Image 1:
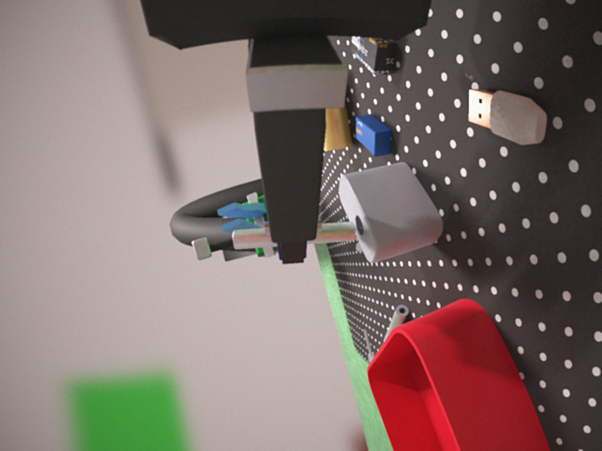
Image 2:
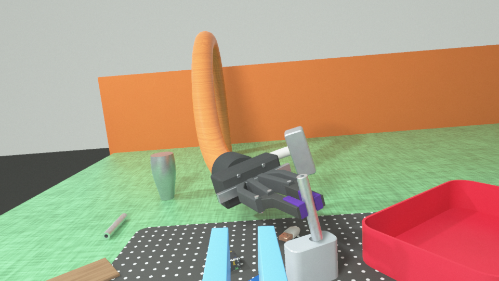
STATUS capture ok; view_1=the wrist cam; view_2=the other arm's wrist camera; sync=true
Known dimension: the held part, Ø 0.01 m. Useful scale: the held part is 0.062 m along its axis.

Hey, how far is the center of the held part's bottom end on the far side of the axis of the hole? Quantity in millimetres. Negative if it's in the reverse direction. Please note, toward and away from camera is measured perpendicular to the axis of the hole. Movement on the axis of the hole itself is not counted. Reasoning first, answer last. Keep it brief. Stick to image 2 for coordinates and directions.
Image 2: leading end at (317, 238), hole at (314, 238)
Image 1: leading end at (353, 231), hole at (359, 225)
Let g be the gap along the axis, d the offset away from image 2's camera, and s the offset to the right in image 2
s ≈ 2.5 mm
In image 2 it looks 0.6 mm out along the axis: 0.89 g + 0.46 d = 0.6
In image 1 it looks 3.9 mm out along the axis: 0.95 g - 0.31 d + 0.03 s = 3.9
Solving: g = 2.7 mm, d = -4.0 mm
Answer: -4.0
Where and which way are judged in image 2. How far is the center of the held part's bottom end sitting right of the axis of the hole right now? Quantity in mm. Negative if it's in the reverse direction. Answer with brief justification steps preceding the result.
Leading end at (317, 238), hole at (314, 238)
Gap along the axis ≈ 2.7 mm
Pushed straight in, it lands at (317, 240)
Its miss has a component of 2.7 px right
Scale that way ≈ 1.11 px/mm
Offset = 2.7 / 1.11 = 2.4 mm
Answer: 2.4
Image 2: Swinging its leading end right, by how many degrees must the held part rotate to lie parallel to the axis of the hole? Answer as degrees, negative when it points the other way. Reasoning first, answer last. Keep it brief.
Leading end at (317, 238)
50 mm back along its center line: (305, 188)
If it were straight, that would be at (315, 185)
The difference has a component of 10.3 px left
At about 1.15 px/mm, that's 10.3 / 1.15 = 9.0 mm
Its tail end leans asin(9.0 / 50) = 10° that way, so its leading end points right
Answer: -10
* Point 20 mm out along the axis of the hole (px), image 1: (322, 235)
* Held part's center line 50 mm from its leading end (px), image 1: (257, 238)
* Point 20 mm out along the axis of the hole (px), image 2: (314, 218)
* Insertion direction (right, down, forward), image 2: [0.08, 0.98, 0.19]
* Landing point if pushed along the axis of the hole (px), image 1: (358, 229)
